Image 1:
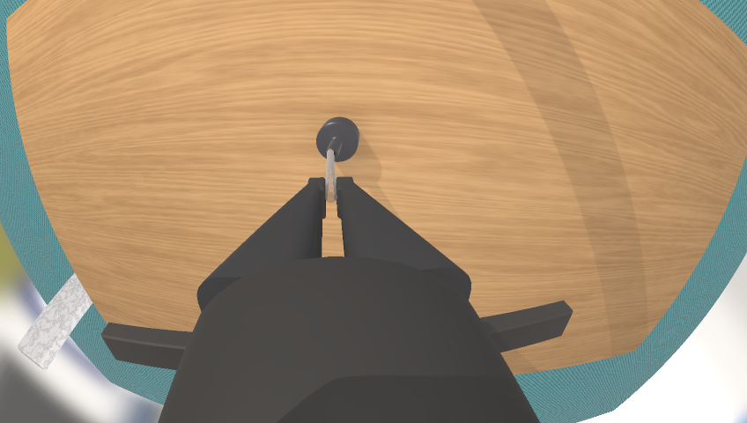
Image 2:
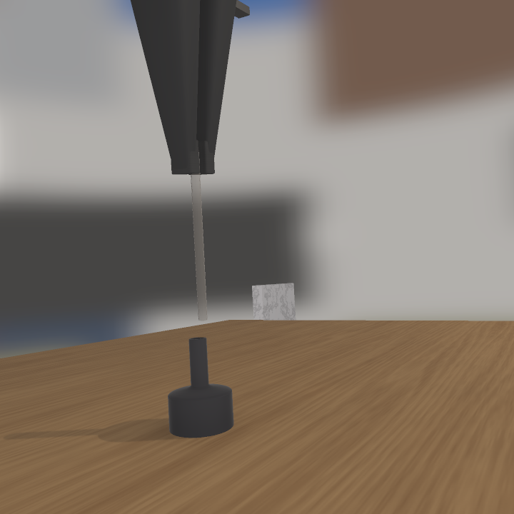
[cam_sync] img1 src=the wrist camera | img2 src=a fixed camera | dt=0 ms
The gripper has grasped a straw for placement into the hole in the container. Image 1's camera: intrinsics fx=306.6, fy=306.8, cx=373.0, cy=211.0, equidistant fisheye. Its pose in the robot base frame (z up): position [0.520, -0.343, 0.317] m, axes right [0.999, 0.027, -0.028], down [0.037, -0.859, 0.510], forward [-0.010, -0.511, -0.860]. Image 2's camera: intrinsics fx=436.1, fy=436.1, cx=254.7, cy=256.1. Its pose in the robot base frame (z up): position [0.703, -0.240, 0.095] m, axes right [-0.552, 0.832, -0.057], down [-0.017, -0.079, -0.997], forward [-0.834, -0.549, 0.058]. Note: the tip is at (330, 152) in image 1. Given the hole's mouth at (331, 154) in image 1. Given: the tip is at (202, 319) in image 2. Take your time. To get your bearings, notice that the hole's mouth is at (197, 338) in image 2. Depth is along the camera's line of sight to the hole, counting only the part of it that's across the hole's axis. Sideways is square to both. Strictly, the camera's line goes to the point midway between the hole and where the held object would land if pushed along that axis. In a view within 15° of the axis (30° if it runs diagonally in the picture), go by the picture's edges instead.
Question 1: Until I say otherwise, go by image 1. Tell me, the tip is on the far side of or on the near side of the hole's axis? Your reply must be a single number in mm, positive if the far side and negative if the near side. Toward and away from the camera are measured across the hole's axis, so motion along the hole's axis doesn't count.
-6.5
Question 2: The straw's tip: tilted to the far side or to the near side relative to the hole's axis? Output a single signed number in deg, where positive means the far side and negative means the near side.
11
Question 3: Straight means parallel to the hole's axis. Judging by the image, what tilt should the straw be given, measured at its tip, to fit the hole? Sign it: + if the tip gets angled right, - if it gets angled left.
5°
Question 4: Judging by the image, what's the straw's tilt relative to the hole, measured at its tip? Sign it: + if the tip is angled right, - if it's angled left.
-5°
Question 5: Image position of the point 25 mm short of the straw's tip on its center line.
(330, 159)
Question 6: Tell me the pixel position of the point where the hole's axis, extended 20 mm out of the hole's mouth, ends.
(327, 162)
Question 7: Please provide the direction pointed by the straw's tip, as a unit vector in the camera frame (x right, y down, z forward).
[-0.14, -0.39, 0.91]
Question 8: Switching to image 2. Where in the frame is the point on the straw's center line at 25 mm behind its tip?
(201, 282)
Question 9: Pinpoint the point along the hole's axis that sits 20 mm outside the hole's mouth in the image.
(196, 308)
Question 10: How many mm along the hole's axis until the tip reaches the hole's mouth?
12.8 mm
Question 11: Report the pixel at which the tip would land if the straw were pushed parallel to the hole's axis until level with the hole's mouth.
(203, 338)
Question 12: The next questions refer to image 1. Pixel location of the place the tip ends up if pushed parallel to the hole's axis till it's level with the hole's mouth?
(332, 147)
